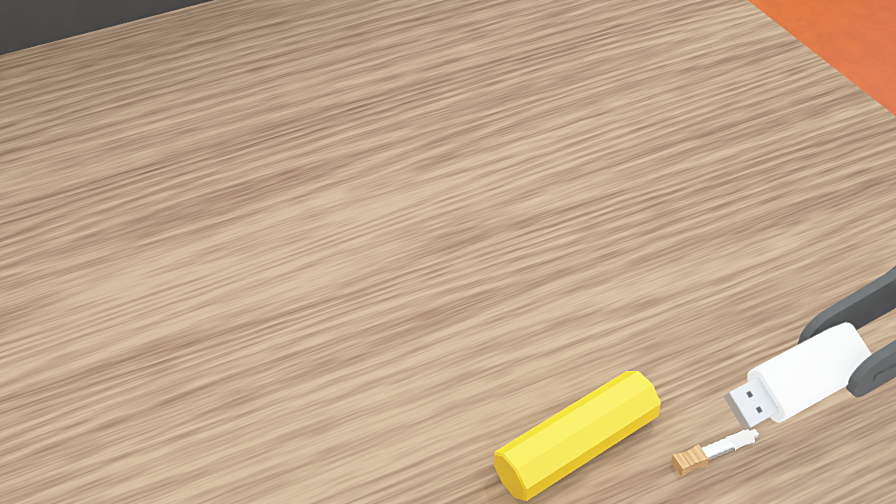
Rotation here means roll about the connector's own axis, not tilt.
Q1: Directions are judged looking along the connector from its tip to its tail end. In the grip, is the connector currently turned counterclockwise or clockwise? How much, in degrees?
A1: 25 deg clockwise

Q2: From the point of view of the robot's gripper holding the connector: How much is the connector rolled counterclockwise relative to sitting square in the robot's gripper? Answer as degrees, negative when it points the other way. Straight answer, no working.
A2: 25

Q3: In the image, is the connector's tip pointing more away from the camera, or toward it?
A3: toward

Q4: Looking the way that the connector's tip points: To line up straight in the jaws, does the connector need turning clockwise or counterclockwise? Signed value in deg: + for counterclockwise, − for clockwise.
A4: -25

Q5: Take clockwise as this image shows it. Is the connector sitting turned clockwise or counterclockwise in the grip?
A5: clockwise
